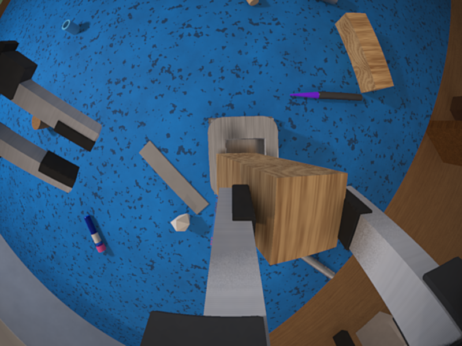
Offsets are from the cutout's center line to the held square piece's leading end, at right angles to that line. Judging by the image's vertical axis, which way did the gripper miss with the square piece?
Down
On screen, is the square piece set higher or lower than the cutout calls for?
lower
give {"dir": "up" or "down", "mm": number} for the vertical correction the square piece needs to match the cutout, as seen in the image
{"dir": "up", "mm": 12}
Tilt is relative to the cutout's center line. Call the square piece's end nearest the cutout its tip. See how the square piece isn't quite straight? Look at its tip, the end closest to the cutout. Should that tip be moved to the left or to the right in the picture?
Right
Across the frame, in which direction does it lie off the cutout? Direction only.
left
